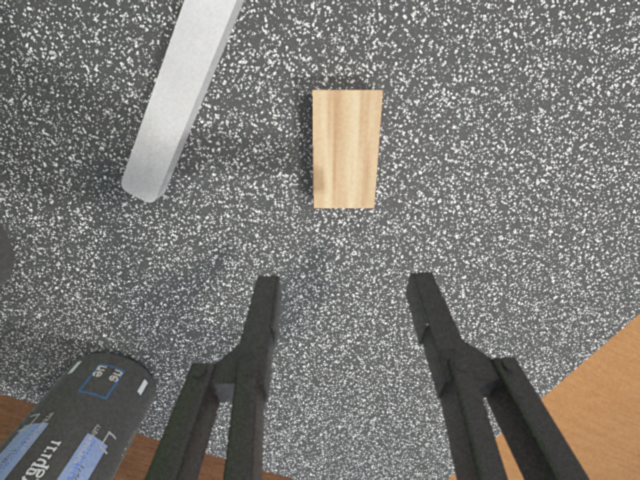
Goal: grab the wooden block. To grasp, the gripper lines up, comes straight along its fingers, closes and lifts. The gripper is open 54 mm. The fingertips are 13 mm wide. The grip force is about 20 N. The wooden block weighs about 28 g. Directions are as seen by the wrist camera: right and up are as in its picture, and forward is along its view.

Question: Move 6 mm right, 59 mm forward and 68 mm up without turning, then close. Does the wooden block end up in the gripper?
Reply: Yes.

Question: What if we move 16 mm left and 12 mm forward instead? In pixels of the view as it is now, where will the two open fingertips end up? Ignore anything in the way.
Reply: [249, 281] and [365, 279]

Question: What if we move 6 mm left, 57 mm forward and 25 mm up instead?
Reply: [281, 231] and [371, 229]

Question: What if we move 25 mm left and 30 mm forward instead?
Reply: [240, 277] and [343, 275]

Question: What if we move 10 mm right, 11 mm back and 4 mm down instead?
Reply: [302, 298] and [439, 296]

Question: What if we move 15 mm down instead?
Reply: [281, 321] and [407, 319]

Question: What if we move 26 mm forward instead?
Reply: [287, 279] and [393, 276]

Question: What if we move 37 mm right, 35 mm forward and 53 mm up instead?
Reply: [358, 177] and [459, 175]

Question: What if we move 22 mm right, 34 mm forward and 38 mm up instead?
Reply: [330, 205] and [431, 203]
